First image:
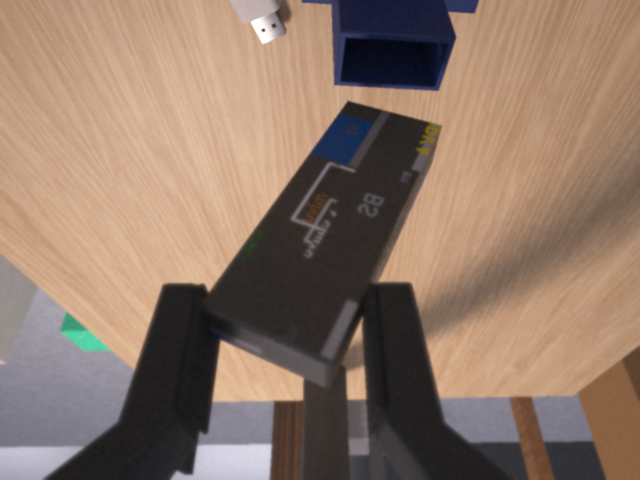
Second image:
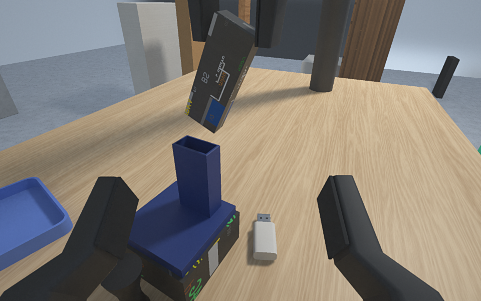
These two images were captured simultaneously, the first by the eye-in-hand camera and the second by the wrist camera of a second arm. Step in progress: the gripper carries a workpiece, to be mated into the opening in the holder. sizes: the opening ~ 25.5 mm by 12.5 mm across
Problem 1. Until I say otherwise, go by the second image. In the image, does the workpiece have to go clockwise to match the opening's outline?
Yes.
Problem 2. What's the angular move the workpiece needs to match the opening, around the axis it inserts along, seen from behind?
4.5 degrees clockwise
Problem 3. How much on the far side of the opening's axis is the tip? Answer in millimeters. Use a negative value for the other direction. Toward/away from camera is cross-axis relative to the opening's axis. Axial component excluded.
8
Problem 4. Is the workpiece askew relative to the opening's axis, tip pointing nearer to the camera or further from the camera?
Further
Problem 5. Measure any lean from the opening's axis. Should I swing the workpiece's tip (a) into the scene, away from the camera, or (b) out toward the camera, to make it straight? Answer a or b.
b
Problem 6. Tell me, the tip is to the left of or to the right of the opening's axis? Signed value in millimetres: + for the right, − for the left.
6
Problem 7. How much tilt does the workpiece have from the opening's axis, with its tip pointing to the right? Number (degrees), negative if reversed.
-18.0
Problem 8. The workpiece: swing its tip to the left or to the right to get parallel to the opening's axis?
Right
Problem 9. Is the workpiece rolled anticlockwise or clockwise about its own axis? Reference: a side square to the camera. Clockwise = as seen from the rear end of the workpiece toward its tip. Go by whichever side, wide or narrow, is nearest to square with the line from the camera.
Clockwise
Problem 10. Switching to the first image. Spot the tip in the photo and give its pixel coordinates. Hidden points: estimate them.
(391, 129)
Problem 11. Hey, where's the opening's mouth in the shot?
(392, 63)
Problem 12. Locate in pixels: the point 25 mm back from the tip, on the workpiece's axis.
(355, 192)
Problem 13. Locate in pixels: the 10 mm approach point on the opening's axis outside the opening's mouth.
(396, 87)
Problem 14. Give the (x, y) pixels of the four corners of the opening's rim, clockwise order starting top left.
(345, 37), (449, 43), (435, 87), (340, 81)
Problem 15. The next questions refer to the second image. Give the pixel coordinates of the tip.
(203, 120)
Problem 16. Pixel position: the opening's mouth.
(195, 144)
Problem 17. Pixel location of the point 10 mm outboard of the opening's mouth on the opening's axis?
(194, 131)
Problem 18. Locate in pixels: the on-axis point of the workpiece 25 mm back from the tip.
(214, 90)
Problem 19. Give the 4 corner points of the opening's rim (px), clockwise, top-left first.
(174, 143), (187, 135), (217, 145), (205, 154)
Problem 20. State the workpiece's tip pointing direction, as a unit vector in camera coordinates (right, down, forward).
[-0.37, 0.65, 0.66]
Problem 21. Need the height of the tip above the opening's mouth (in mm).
13 mm
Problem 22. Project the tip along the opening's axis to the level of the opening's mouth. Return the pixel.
(204, 138)
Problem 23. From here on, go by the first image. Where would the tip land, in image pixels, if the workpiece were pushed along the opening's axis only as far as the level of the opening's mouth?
(386, 97)
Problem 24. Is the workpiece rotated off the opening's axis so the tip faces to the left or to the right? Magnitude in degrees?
Right, 23.1°
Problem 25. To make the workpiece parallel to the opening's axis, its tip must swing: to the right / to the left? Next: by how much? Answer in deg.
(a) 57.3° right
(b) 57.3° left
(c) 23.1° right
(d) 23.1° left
d
